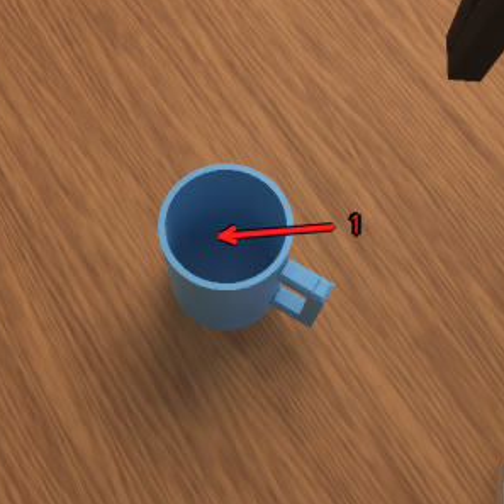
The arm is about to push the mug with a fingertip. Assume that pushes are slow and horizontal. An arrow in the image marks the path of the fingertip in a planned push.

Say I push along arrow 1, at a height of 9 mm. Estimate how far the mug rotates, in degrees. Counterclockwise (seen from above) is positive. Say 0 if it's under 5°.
27

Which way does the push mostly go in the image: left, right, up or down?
left

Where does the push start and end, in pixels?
From (331, 227) to (221, 236)
